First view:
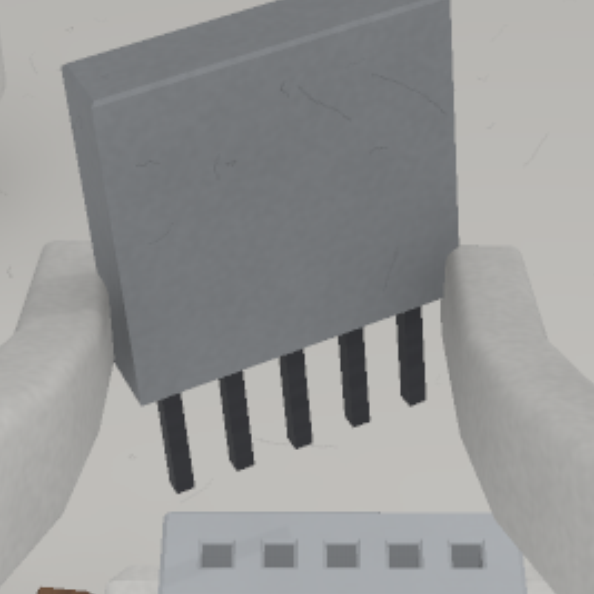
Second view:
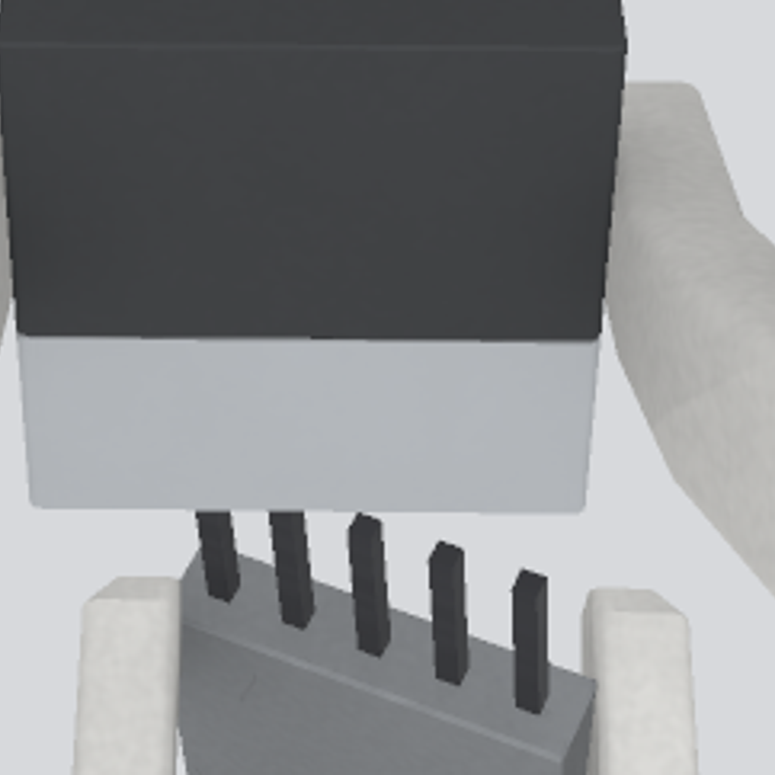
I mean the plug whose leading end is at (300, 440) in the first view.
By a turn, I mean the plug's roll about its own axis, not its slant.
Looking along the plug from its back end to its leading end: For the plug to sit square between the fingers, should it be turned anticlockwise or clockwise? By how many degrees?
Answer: 25° clockwise

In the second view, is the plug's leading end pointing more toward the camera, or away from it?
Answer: toward

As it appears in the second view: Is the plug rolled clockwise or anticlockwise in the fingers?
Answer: clockwise
